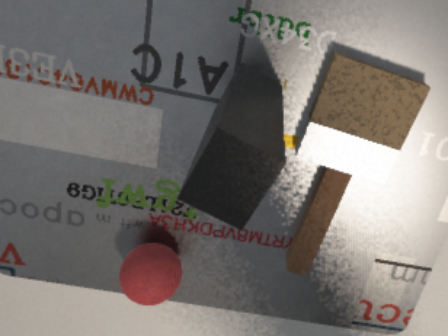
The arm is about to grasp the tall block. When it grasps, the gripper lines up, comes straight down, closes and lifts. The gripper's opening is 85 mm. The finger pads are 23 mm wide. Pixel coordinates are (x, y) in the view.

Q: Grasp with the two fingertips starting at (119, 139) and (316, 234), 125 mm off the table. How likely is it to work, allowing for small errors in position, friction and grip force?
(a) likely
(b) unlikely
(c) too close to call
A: b
